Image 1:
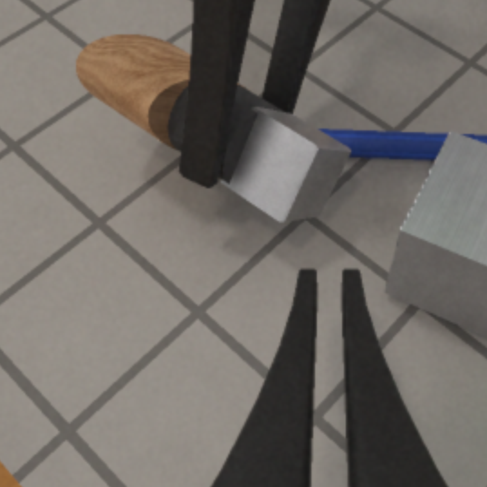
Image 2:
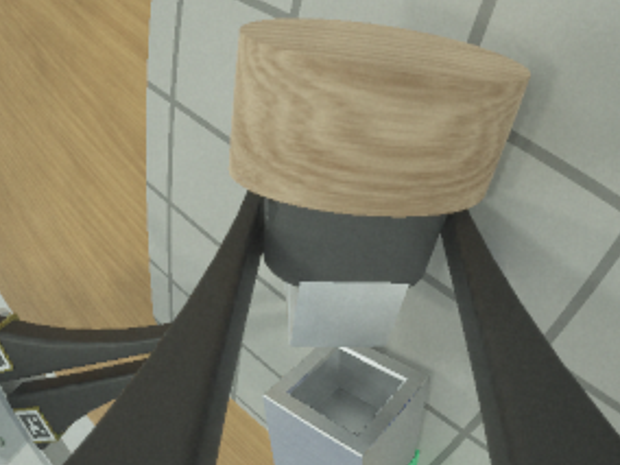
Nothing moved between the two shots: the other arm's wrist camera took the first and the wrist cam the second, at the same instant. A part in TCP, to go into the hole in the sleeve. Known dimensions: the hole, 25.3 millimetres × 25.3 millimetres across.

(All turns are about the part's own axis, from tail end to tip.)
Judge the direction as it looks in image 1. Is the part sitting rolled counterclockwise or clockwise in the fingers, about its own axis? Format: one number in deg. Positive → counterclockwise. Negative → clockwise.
-9

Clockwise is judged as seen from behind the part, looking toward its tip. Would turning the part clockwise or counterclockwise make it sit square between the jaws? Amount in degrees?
9° clockwise

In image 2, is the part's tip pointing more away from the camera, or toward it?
away

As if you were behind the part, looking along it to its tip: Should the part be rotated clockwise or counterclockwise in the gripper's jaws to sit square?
clockwise

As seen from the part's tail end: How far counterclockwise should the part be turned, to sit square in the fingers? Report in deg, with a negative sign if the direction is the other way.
-9
